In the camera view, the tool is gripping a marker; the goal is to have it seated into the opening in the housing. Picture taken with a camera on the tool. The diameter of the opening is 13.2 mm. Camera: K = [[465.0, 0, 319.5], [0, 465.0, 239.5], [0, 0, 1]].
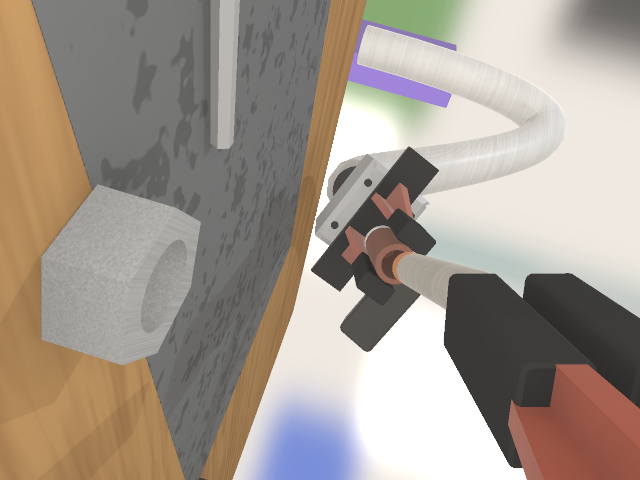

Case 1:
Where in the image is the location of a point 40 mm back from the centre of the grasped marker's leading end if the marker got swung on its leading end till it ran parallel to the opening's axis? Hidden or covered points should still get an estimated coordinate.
(435,305)
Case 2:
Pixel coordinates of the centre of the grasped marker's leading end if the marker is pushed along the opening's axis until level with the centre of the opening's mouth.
(397,253)
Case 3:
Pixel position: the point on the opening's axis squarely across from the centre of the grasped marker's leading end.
(406,280)
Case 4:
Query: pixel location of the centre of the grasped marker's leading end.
(407,267)
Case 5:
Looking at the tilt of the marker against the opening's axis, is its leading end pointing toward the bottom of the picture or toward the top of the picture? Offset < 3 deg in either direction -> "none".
down
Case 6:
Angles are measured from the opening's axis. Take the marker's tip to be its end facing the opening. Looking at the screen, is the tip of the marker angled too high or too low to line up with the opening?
Too low
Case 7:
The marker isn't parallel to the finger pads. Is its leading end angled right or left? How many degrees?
left, 1 deg
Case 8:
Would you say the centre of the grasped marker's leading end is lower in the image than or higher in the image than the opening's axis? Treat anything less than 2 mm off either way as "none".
higher
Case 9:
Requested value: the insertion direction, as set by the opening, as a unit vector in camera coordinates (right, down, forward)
[-0.02, -0.22, 0.98]
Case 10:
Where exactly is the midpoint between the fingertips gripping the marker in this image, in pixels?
(507,310)
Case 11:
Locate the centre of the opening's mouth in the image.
(396,264)
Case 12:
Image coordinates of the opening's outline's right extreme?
(411,264)
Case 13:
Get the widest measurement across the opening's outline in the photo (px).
31 px
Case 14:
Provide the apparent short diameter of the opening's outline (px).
29 px
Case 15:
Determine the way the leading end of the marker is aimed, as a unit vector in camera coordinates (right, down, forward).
[-0.03, -0.04, 1.00]
